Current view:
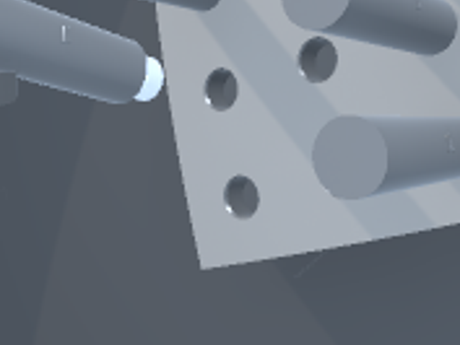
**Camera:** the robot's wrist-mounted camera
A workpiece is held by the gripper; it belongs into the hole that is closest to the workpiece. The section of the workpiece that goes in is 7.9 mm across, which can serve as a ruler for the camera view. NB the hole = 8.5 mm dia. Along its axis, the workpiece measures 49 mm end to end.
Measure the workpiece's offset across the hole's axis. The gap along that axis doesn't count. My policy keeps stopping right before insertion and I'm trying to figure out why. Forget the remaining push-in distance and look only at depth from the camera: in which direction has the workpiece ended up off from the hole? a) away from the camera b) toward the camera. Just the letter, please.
b

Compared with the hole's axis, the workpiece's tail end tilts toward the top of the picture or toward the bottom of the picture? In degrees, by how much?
8 deg up

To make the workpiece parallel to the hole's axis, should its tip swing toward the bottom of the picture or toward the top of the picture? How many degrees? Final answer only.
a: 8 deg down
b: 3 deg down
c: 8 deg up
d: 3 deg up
c

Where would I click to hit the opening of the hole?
[220, 89]

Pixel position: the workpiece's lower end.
[147, 79]

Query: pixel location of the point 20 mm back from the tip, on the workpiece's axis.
[68, 54]

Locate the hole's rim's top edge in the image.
[222, 70]

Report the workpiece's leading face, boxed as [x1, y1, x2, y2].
[131, 58, 163, 101]

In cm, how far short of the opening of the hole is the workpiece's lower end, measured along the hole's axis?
2.97 cm

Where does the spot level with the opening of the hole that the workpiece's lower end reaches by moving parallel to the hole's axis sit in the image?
[241, 87]

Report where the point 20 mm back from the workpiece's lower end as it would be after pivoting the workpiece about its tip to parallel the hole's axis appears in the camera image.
[66, 71]
